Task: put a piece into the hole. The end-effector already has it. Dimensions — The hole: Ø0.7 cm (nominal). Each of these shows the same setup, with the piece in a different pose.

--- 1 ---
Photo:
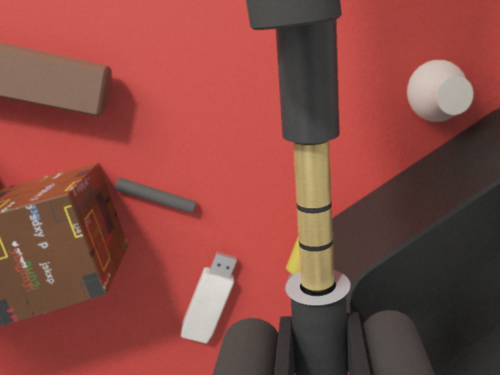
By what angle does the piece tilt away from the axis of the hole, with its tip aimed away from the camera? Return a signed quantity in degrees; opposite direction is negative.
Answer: 0
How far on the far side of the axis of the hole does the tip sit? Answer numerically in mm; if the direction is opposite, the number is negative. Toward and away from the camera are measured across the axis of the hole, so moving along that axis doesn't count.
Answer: 0

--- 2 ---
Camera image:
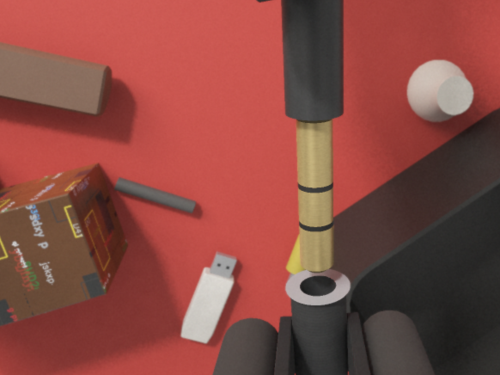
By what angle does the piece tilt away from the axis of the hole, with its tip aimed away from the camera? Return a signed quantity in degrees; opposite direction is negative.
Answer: 1
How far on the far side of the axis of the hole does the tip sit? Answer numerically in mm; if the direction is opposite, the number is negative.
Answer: 0

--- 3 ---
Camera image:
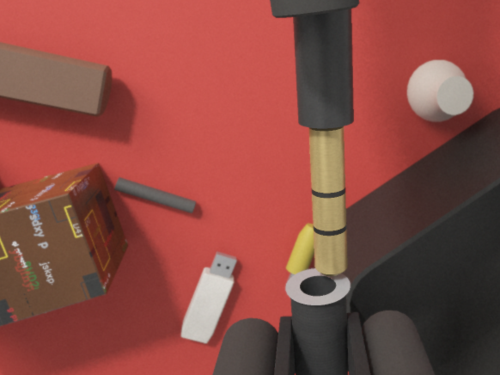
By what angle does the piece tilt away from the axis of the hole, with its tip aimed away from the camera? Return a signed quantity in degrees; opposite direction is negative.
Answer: -1
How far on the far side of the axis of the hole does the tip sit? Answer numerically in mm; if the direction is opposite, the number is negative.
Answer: 3

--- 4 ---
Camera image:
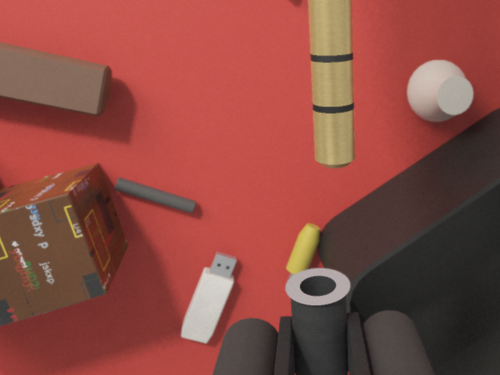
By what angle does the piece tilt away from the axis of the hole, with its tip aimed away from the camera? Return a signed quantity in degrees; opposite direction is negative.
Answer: 0
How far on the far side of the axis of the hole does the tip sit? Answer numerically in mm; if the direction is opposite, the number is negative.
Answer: -9

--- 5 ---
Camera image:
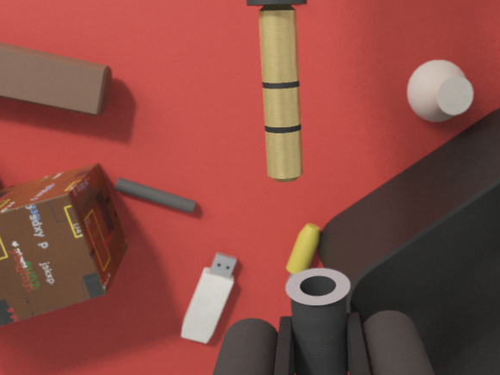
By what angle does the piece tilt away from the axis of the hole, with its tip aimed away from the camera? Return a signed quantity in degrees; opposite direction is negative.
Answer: -4
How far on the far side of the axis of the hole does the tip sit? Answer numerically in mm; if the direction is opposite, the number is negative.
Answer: 1

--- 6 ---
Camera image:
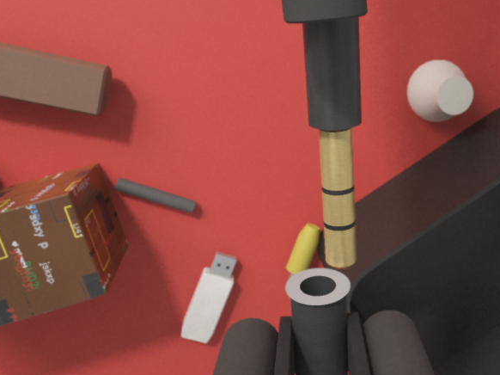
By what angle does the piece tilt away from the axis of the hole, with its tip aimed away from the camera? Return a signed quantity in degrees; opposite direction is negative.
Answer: 1
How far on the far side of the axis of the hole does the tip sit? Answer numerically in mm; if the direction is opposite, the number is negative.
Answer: 8

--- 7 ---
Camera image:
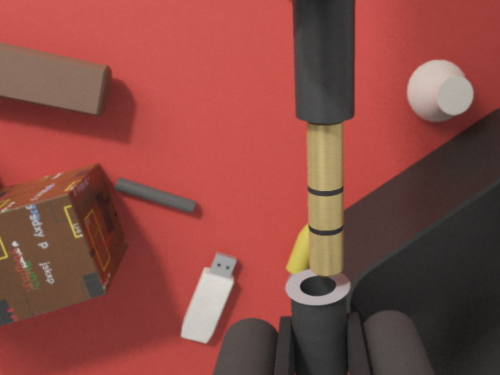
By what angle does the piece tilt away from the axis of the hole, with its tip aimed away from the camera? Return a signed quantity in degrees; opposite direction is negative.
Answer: 0
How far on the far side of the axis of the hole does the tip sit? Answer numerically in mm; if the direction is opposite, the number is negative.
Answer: -1

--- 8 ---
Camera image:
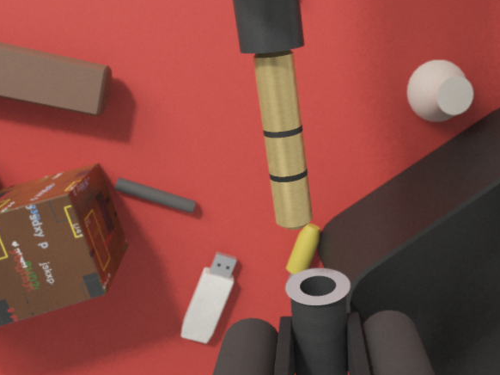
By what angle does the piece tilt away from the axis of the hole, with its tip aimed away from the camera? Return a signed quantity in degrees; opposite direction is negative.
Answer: 0
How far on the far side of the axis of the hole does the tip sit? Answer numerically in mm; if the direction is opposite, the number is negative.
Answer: -5
